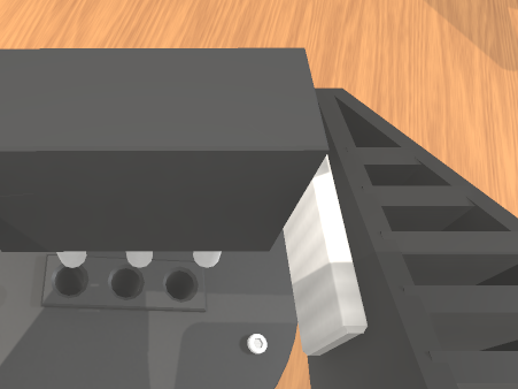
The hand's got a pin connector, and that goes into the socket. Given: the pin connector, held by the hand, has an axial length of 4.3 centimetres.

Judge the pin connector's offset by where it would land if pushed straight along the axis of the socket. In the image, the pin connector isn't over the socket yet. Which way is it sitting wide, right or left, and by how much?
Right, 1 mm
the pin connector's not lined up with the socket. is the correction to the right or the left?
to the left
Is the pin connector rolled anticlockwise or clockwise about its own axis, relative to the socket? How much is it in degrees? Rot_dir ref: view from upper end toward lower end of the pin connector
0 degrees
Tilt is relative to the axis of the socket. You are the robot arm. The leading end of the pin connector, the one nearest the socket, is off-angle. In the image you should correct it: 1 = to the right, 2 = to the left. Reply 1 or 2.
2
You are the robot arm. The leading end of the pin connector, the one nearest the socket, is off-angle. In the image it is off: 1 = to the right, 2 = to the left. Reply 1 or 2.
1
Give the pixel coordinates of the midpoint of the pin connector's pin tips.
(139, 255)
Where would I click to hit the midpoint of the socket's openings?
(126, 281)
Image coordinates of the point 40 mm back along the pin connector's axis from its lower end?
(129, 114)
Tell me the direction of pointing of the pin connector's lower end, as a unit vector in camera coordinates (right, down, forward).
[0.00, 0.50, 0.86]
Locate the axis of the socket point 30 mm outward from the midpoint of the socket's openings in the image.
(143, 229)
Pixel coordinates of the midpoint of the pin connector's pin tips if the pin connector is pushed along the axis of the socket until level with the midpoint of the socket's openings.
(129, 282)
